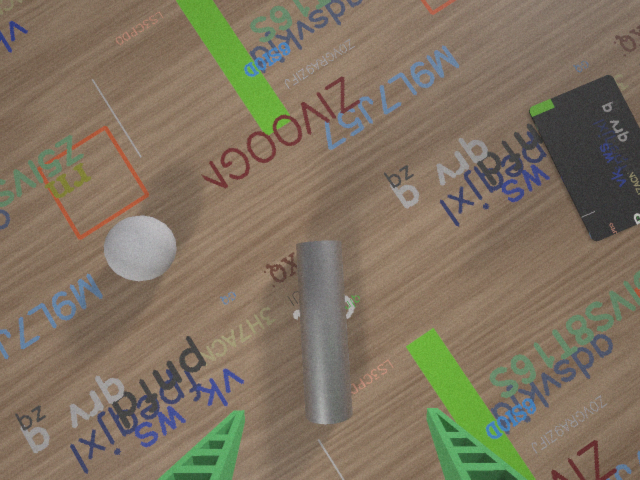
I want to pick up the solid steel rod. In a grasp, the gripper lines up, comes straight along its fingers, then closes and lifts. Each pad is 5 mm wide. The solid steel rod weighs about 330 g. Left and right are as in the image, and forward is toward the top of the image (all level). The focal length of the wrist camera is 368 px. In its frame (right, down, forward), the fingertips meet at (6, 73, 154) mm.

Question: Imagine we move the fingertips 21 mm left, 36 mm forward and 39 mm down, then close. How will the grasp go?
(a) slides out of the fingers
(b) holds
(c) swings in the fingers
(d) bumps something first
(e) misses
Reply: b

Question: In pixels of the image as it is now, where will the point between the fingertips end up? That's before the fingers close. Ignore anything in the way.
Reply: (292, 315)

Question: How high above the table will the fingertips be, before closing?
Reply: 12 mm

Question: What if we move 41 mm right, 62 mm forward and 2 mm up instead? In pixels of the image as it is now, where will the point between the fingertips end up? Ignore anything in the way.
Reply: (430, 264)
